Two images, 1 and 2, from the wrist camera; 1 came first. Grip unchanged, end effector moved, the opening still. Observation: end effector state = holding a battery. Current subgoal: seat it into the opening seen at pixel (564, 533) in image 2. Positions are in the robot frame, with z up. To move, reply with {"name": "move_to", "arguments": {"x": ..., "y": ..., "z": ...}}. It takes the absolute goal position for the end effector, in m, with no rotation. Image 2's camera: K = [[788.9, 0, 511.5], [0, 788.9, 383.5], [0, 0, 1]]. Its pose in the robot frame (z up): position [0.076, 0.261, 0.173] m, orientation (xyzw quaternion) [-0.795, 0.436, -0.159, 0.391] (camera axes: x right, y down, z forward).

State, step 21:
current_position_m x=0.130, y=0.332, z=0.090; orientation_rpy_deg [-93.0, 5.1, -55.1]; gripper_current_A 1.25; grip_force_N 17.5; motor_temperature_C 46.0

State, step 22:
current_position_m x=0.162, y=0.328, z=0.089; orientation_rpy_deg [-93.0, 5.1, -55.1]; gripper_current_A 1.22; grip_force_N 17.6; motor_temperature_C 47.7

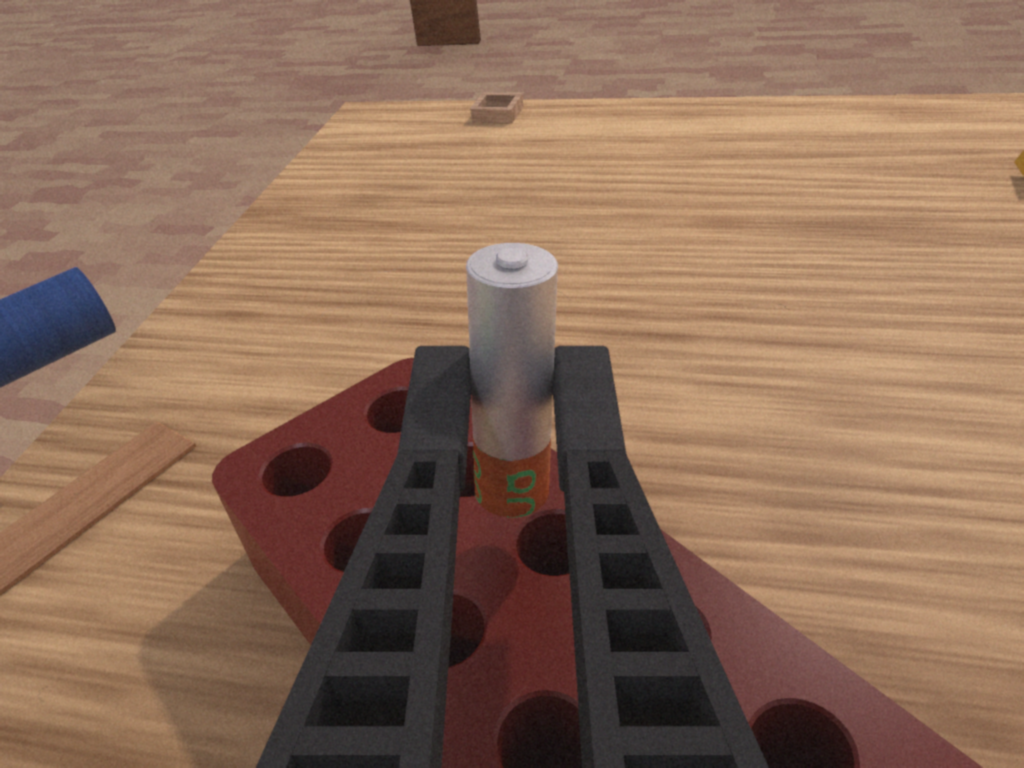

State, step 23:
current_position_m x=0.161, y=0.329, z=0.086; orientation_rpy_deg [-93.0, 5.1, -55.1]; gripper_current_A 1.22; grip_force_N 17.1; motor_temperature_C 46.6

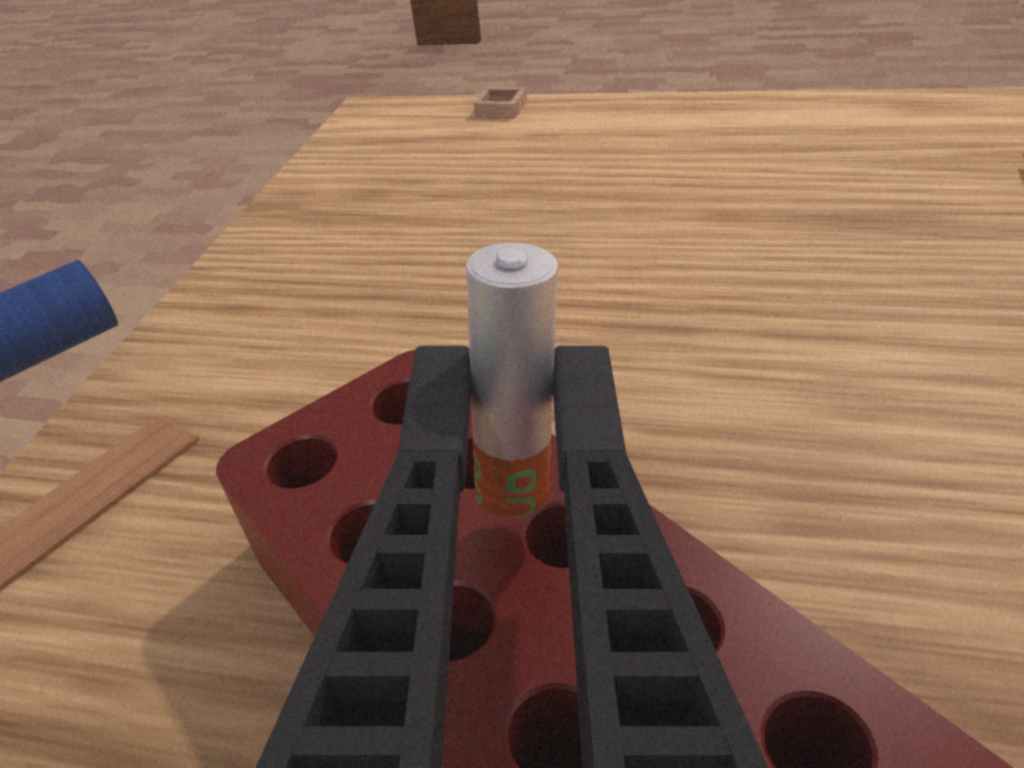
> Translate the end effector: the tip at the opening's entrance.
{"name": "move_to", "arguments": {"x": 0.164, "y": 0.319, "z": 0.077}}
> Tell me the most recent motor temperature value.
46.6 C
